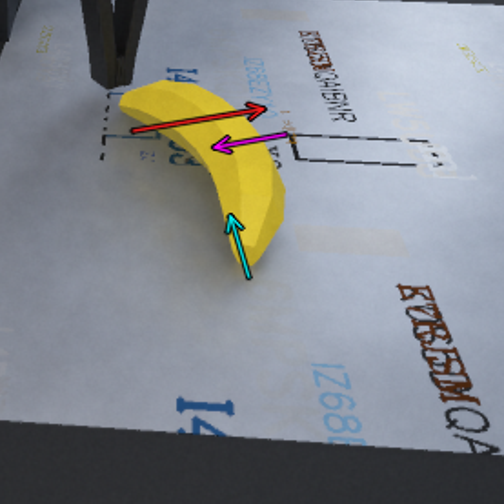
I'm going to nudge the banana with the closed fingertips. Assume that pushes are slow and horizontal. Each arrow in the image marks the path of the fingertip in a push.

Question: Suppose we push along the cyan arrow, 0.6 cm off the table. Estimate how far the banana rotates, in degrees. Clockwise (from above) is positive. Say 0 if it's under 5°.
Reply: 0
